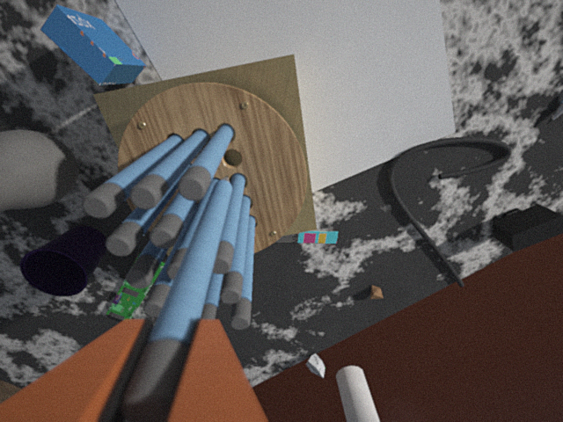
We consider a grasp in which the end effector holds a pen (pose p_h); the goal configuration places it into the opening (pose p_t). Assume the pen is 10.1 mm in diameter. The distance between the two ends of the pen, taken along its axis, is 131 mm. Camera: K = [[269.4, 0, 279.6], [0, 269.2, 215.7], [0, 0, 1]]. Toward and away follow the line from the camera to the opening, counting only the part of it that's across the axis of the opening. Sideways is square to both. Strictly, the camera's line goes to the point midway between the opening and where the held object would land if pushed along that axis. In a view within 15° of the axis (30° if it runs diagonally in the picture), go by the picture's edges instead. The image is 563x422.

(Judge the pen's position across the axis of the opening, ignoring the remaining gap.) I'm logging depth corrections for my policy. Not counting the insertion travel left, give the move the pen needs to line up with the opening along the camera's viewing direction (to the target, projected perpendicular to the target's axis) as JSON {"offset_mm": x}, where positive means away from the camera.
{"offset_mm": -1}
